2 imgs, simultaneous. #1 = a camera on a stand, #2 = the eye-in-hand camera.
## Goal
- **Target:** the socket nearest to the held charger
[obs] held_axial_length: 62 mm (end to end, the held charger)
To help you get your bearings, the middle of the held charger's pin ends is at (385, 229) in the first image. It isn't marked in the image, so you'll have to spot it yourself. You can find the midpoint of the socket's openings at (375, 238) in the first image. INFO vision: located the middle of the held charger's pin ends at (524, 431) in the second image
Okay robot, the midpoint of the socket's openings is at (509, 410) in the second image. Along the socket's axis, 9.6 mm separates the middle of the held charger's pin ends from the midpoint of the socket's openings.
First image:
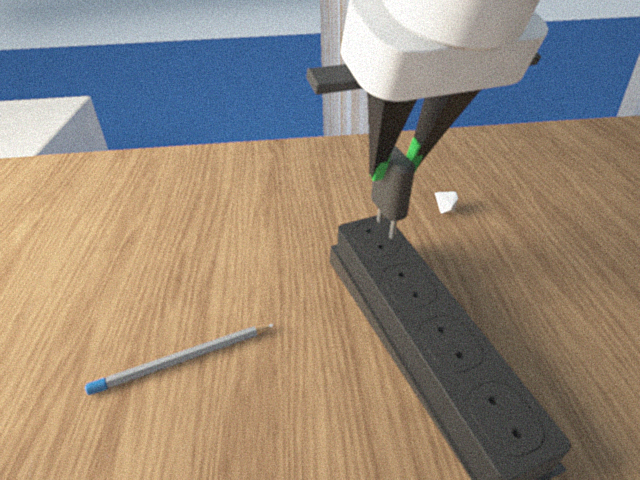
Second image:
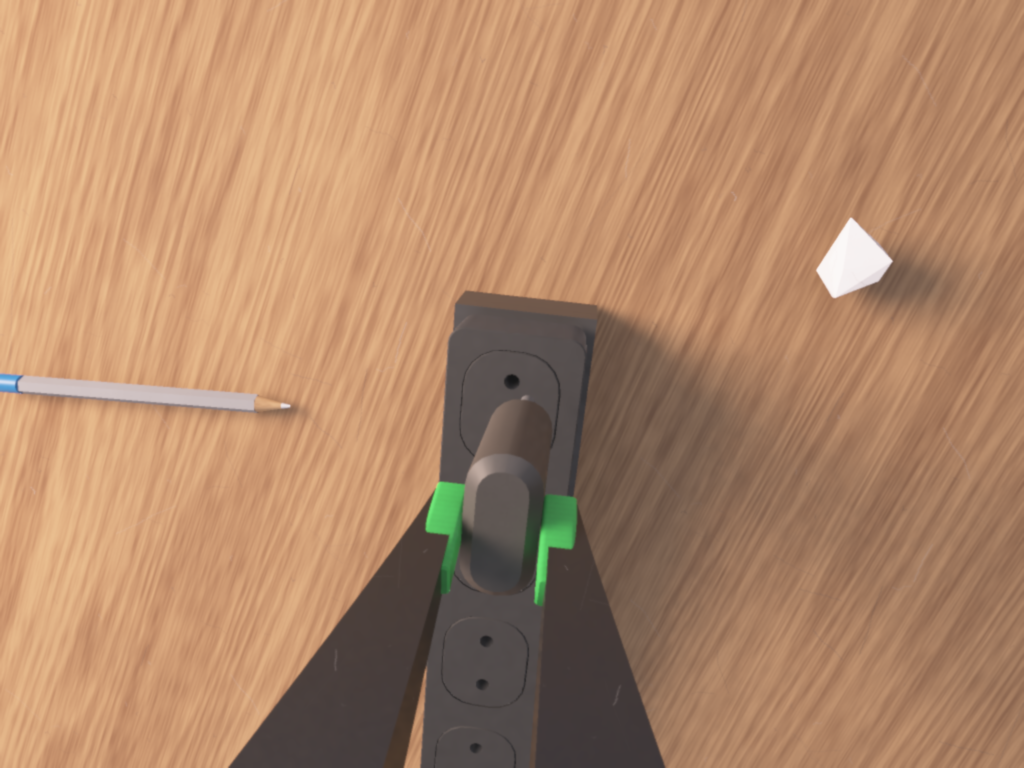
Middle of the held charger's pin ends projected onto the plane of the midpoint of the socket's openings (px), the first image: (384, 239)
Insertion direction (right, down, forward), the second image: [0.10, -0.29, 0.95]
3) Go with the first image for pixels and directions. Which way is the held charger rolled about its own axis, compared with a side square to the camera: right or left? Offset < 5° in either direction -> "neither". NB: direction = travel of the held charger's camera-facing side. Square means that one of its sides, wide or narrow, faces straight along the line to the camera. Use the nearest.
Right
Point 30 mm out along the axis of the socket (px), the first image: (379, 206)
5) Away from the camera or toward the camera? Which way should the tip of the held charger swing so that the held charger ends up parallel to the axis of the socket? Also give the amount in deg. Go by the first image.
0°
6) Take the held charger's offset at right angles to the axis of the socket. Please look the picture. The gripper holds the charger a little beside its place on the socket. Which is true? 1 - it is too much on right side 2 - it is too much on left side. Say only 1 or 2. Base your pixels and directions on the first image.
1
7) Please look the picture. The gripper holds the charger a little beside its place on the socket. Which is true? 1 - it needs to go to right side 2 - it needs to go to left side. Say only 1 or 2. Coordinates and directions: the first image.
2
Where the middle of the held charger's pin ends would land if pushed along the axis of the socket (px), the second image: (527, 420)
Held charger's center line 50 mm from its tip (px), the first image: (393, 171)
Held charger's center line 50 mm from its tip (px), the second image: (505, 507)
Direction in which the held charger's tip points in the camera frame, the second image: [0.10, -0.29, 0.95]
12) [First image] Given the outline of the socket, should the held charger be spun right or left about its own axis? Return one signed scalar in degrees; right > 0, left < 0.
0
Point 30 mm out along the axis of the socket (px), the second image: (496, 445)
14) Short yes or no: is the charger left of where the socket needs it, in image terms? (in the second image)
No
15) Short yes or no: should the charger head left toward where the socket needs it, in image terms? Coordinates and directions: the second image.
Yes
